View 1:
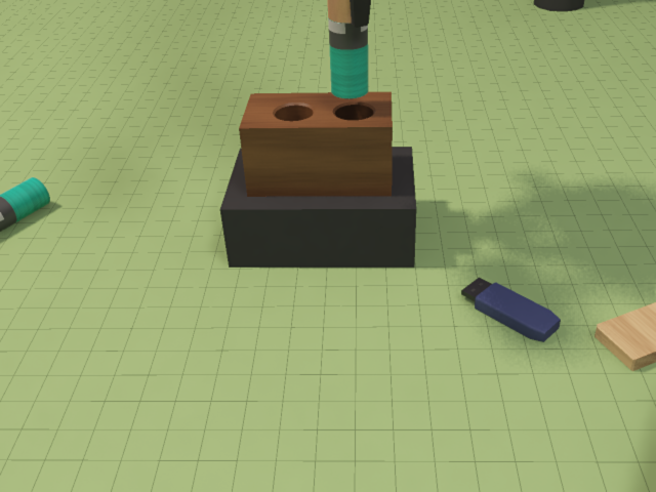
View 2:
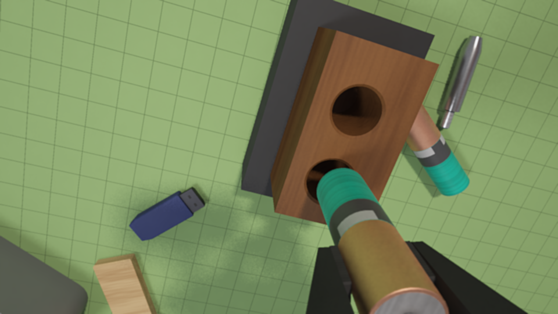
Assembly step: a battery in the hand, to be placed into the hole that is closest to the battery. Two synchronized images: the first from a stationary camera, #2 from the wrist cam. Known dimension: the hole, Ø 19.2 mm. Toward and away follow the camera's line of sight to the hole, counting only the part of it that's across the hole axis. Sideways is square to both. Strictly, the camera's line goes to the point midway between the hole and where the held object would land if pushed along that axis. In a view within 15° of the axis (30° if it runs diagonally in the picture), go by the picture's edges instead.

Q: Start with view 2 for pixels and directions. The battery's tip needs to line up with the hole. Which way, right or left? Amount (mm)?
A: 2.3 mm left
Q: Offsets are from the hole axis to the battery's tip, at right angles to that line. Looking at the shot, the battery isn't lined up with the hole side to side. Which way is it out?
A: Right
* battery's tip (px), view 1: [349, 91]
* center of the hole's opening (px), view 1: [354, 110]
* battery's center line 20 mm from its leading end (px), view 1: [348, 51]
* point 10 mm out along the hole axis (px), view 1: [353, 92]
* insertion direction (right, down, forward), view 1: [0.04, 0.81, 0.59]
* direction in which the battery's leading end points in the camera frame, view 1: [0.04, 0.81, 0.59]
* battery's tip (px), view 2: [340, 190]
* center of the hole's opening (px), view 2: [330, 182]
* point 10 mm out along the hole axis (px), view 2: [335, 194]
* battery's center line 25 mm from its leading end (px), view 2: [358, 225]
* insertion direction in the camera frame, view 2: [-0.06, -0.36, 0.93]
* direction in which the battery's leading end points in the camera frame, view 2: [-0.06, -0.36, 0.93]
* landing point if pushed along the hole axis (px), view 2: [335, 179]
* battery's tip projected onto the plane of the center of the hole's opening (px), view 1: [350, 109]
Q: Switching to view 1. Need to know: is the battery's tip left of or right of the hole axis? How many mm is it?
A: 1.9 mm left
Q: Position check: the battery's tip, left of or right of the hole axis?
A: left
